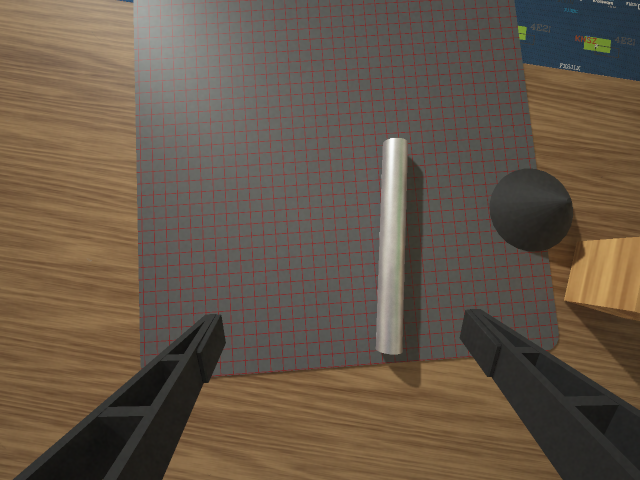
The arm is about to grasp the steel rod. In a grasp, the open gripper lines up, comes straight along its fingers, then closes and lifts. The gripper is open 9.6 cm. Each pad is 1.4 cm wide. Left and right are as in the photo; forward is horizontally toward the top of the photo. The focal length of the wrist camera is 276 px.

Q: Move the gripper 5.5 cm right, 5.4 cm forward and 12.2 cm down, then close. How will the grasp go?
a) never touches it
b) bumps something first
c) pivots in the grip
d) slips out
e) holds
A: e

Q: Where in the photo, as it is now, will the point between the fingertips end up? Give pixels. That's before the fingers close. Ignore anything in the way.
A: (393, 228)

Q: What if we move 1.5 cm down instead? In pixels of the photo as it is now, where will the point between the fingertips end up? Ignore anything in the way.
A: (340, 317)

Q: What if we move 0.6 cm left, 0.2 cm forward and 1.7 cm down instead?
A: (327, 312)

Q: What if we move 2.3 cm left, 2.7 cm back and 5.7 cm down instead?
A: (297, 350)

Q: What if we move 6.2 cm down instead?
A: (334, 303)

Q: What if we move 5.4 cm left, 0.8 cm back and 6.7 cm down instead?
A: (250, 314)

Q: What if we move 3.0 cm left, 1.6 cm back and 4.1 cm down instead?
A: (281, 338)

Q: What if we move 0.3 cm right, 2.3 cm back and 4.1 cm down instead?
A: (342, 352)

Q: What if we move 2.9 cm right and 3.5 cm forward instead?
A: (413, 239)
